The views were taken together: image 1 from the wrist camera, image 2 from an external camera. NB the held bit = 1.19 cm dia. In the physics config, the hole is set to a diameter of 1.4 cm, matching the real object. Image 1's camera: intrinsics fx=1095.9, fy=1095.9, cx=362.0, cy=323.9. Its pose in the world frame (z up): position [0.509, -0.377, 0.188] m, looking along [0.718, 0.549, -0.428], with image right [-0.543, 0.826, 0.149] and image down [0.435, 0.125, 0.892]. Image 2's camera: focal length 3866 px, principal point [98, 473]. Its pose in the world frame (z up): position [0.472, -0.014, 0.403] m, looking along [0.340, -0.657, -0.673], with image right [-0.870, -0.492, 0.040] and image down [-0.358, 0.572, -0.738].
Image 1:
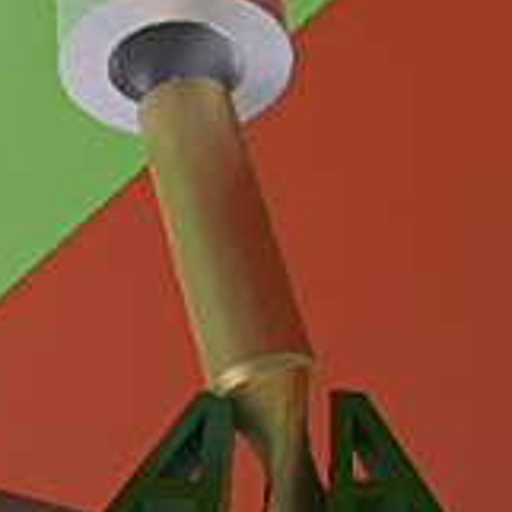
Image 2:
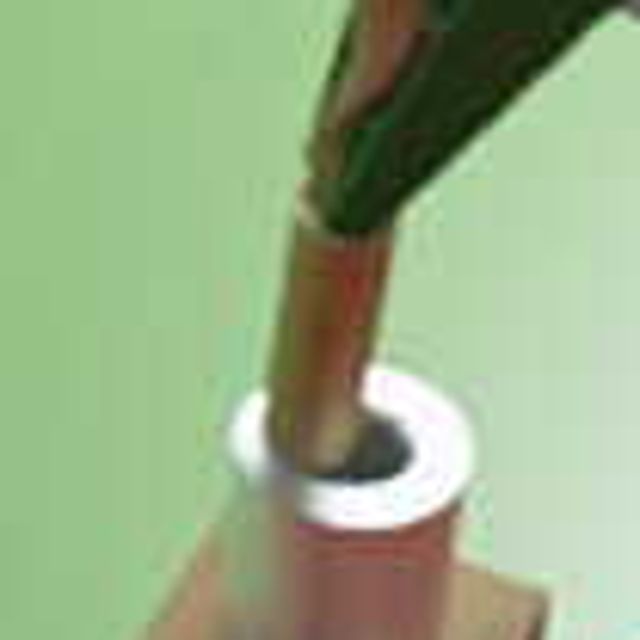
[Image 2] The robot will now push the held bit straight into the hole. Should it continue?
No. Swing the held bit's tail end 3° to the left and 8° away from the viewer, pivoting on its leading end. Shift the held bit 0.54 cm to the right. Then push it straight in.
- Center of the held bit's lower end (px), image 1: [182, 102]
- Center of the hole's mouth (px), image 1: [177, 68]
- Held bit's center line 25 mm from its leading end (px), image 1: [232, 270]
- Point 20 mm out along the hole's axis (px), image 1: [191, 210]
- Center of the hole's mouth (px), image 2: [352, 443]
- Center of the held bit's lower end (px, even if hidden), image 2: [307, 437]
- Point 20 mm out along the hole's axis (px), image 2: [367, 312]
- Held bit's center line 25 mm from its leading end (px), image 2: [332, 294]
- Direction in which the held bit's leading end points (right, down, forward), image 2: [-0.07, 0.63, 0.77]
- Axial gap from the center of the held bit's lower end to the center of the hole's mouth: 0.09 cm
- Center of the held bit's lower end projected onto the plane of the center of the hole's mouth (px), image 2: [306, 442]
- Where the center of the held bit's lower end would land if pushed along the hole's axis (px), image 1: [182, 96]
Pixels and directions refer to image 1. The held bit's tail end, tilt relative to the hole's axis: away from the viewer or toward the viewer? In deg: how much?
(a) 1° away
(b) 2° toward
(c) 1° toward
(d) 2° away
b
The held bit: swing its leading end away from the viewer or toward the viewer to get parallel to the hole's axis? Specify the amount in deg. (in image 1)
2° toward
